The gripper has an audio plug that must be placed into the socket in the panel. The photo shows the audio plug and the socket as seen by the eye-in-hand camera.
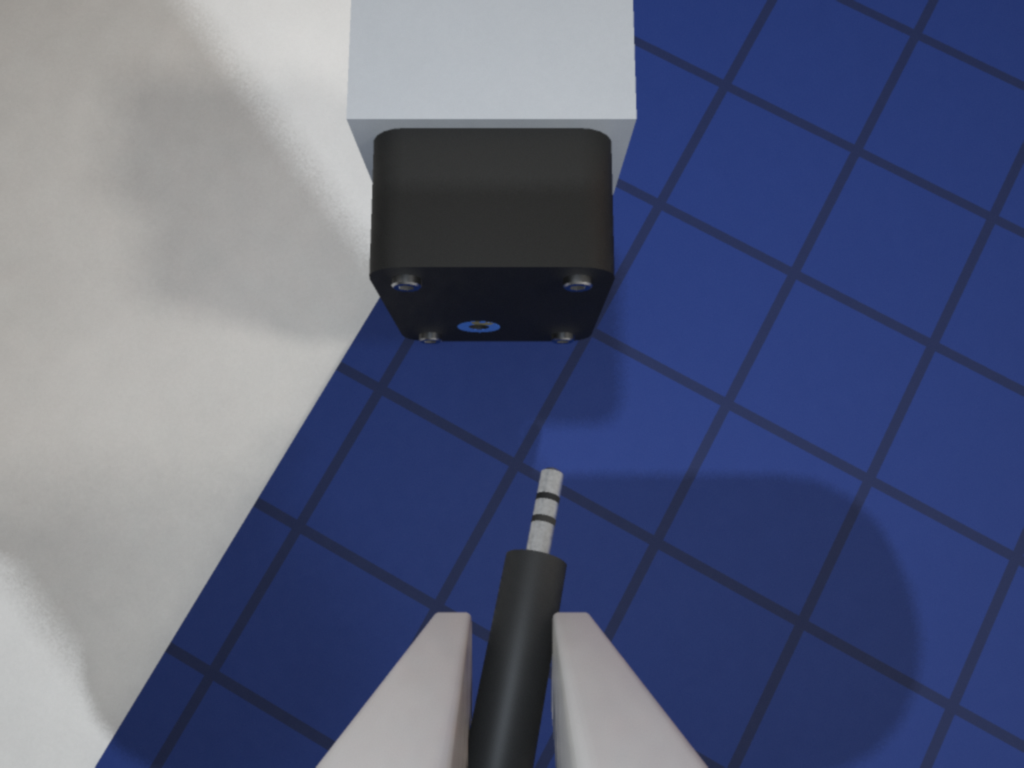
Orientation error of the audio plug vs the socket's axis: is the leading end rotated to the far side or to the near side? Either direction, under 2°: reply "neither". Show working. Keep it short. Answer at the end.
If it were straight, the audio plug would be seen about 86° from end-on
It's seen about 67° from end-on
Its back end leans 86 - 67 = 19° to the near side, so its leading end points to the far side
Final answer: Far side

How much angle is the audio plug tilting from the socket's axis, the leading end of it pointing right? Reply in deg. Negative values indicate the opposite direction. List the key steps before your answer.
Leading end at (552, 470)
30 mm back along its center line: (514, 676)
If it were straight, that would be at (554, 679)
The difference has a component of 42.1 px left
At about 7.22 px/mm, that's 42.1 / 7.22 = 5.8 mm
Its back end leans asin(5.8 / 30) = 11° that way, so its leading end points right
Final answer: 11

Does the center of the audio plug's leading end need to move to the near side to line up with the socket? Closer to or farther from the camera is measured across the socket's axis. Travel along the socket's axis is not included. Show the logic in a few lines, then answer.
Leading end at (552, 470), socket at (478, 326)
Gap along the axis ≈ 27.9 mm
Pushed straight in, it lands at (551, 292)
Its miss has a component of 33.9 px to the near side
Scale that way ≈ 1.57 px/mm
Offset = 33.9 / 1.57 = 21.6 mm
Final answer: No

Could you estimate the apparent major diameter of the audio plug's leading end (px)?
16

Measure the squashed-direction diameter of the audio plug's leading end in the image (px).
6

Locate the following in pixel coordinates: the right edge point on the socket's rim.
(489, 326)

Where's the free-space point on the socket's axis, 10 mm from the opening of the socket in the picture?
(478, 380)

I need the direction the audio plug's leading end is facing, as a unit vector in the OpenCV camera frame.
[0.19, -0.86, 0.48]

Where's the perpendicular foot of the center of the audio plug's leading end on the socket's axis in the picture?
(477, 479)
